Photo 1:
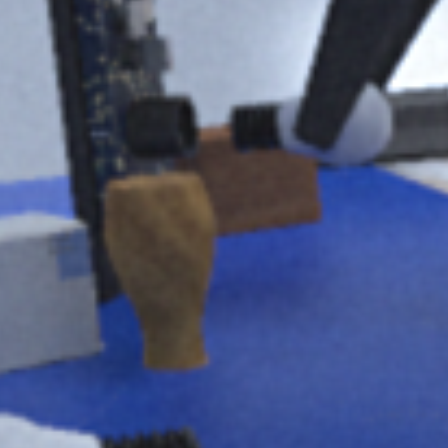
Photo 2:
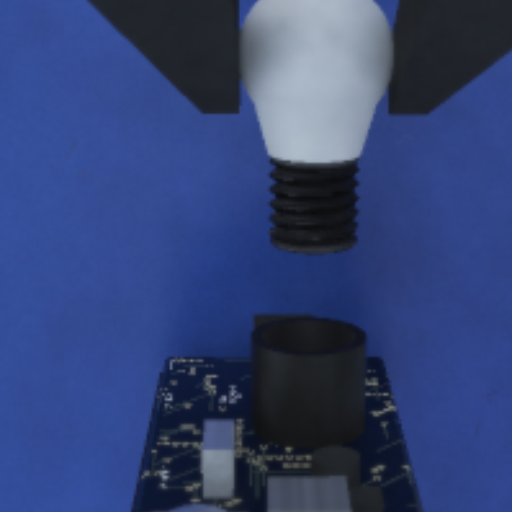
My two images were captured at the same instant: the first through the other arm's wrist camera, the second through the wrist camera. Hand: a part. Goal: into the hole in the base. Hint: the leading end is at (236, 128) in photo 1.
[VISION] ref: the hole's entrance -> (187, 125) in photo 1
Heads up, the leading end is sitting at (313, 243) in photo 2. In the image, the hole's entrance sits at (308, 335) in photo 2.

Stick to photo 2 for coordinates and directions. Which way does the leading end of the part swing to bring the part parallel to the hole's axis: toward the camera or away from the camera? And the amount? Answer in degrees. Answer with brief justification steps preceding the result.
If it were straight, the part would be seen about 75° from end-on
It's seen about 75° from end-on
Its rear end leans 75 - 75 = 0°
Final answer: 0°
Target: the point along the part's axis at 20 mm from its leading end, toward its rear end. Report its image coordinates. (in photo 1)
(322, 122)
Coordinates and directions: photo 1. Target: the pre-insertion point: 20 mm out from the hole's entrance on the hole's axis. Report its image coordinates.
(268, 119)
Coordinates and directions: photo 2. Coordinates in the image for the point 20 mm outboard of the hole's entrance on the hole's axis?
(310, 188)
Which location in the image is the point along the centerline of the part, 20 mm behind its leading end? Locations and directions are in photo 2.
(315, 91)
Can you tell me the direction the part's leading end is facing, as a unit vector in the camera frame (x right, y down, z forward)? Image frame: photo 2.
[-0.02, 0.98, 0.22]
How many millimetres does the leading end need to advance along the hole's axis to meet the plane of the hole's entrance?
12.3 mm
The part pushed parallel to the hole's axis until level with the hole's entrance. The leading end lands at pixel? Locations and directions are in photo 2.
(312, 331)
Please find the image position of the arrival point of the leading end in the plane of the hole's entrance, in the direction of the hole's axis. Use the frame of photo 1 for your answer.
(187, 132)
